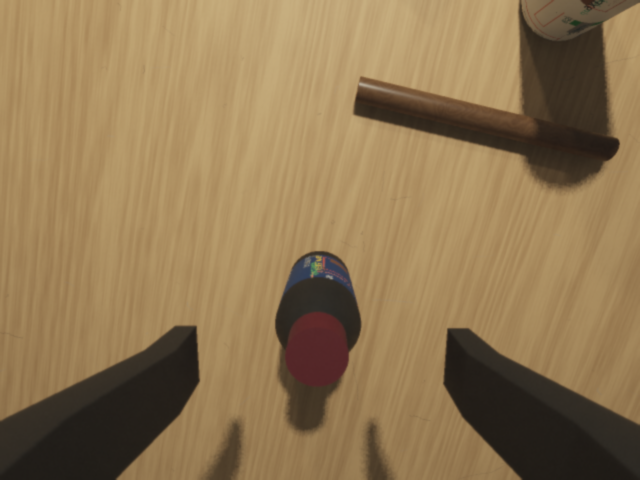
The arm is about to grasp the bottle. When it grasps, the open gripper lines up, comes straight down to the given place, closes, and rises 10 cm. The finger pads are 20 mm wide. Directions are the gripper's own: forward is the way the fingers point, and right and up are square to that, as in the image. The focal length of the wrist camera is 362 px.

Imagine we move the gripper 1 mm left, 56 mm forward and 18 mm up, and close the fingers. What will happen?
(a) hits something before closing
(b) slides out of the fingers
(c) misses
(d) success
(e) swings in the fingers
c
